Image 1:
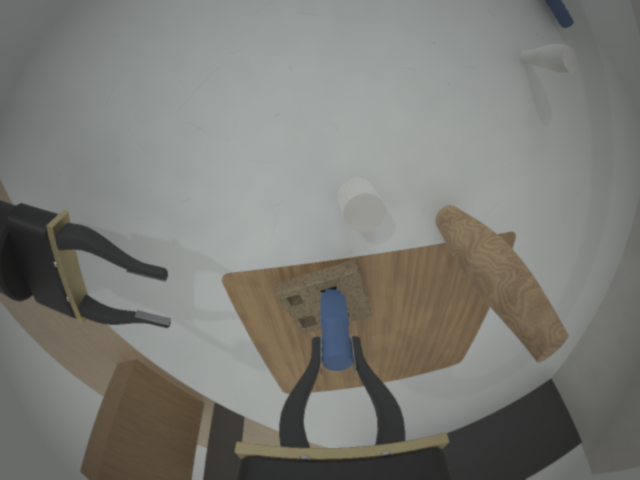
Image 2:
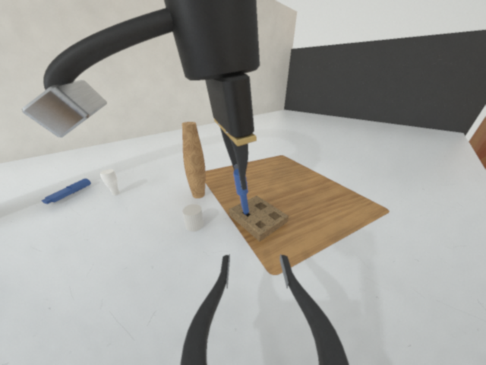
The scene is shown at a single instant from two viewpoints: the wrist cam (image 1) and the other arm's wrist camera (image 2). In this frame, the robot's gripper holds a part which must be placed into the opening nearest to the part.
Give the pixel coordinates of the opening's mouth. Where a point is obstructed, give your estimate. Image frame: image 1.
(329, 291)

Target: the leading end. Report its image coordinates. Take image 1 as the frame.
(332, 292)

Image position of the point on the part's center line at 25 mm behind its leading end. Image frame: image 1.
(333, 310)

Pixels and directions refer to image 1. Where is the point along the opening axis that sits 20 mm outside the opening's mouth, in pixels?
(331, 308)

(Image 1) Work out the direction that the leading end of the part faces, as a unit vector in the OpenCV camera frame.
[0.00, -0.38, 0.92]

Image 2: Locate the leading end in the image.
(245, 211)

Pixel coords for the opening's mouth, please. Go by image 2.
(246, 213)

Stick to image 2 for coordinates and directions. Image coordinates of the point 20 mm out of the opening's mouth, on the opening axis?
(246, 203)

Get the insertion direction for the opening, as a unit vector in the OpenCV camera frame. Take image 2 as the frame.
[-0.01, 0.86, 0.50]

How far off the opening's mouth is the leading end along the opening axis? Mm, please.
2.5 mm

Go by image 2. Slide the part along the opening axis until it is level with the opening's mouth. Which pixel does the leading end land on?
(245, 213)

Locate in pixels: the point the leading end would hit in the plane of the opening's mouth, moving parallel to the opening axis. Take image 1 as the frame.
(332, 290)

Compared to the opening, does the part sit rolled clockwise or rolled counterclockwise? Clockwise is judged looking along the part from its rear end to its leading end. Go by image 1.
clockwise

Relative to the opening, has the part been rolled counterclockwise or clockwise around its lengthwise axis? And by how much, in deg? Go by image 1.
28 degrees clockwise

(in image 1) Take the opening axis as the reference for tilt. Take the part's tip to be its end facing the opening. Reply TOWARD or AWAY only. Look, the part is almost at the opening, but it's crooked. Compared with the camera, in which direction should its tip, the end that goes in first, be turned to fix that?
TOWARD

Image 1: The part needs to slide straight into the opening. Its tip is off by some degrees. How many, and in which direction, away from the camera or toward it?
10 degrees, away from the camera.

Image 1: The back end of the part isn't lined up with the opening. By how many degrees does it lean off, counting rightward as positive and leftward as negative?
-2°

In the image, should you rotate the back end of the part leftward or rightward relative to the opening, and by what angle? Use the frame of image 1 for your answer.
Rightward, 2°

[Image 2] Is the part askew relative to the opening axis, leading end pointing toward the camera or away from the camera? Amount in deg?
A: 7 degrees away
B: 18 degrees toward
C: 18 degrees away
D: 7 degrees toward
A
